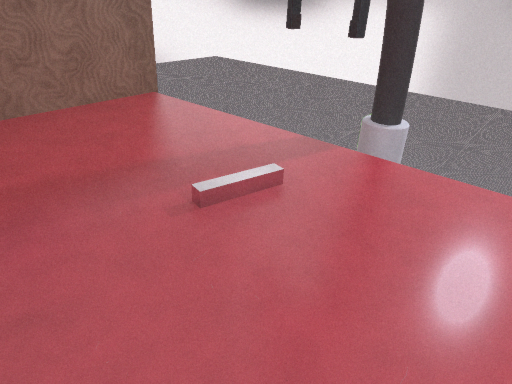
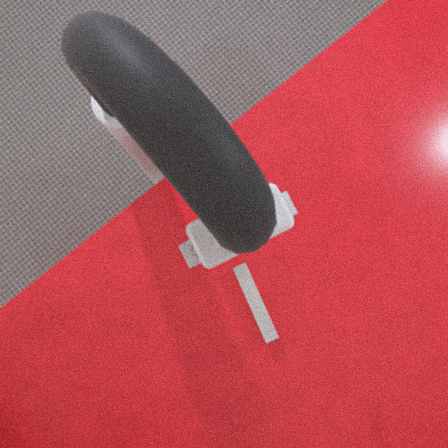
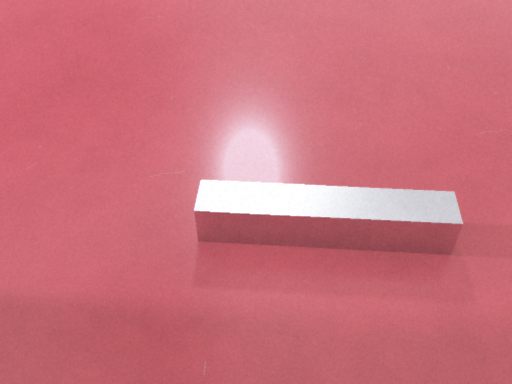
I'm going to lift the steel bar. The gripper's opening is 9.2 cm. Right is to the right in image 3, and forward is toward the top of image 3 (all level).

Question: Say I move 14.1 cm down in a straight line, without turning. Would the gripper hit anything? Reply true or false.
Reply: false
